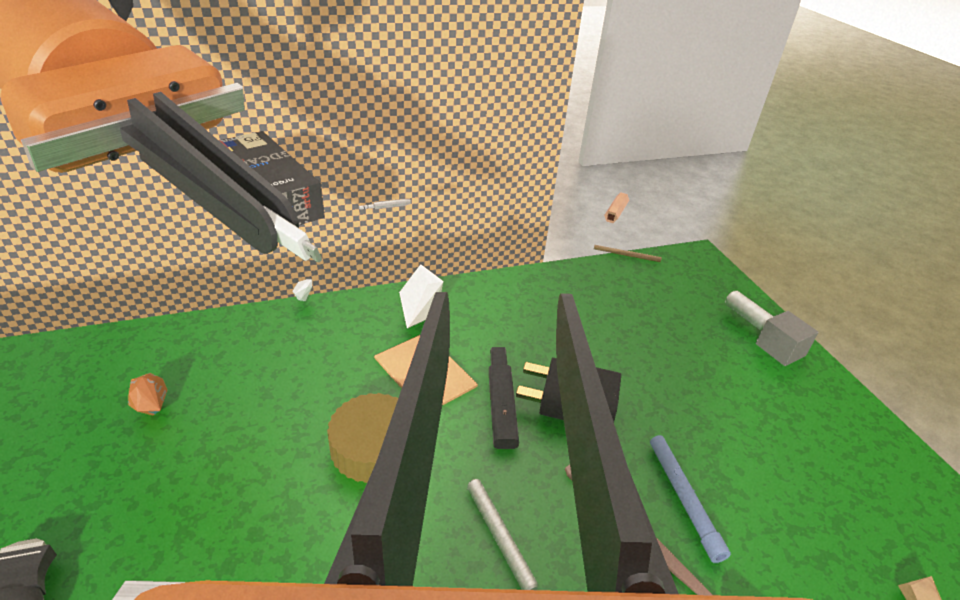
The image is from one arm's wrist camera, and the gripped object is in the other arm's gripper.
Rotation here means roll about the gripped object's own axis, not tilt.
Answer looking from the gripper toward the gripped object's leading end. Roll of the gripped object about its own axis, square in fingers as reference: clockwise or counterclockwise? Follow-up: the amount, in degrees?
clockwise, 16 degrees
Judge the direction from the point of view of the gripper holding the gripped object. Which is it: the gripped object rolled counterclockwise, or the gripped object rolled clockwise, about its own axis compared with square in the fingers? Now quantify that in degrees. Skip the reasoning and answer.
clockwise, 16 degrees
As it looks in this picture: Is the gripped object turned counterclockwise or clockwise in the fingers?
counterclockwise
